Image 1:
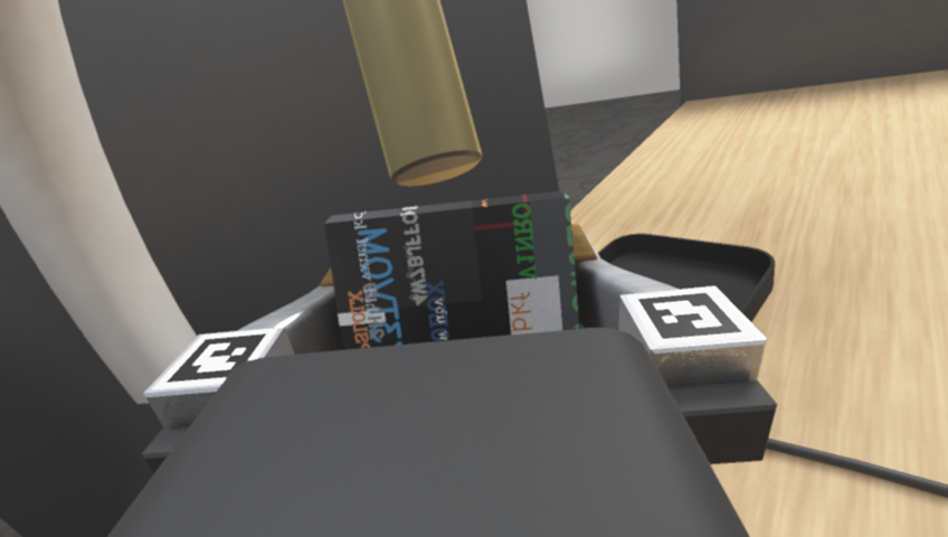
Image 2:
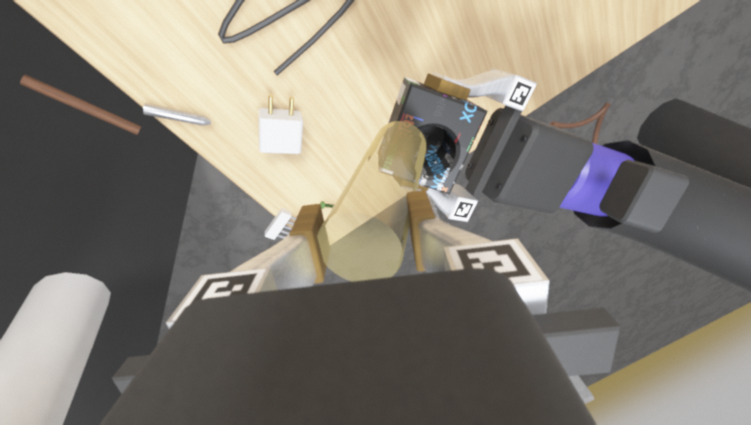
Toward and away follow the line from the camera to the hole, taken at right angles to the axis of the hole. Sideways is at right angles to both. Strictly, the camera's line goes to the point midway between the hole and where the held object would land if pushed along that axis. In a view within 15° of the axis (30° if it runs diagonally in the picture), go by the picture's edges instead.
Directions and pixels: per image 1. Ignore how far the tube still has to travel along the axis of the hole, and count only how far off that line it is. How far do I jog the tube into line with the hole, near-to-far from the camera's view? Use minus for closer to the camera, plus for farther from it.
-19.6 mm
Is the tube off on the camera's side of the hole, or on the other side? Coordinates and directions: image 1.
the other side
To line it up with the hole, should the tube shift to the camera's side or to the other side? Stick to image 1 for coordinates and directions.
the camera's side
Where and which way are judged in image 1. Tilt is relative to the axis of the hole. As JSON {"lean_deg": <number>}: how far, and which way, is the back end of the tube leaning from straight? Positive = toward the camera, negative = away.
{"lean_deg": -10}
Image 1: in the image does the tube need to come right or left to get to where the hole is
left
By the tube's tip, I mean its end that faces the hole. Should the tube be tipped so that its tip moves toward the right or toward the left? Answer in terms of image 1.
Its tip should move toward the left.
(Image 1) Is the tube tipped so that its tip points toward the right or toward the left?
Its tip points toward the right.
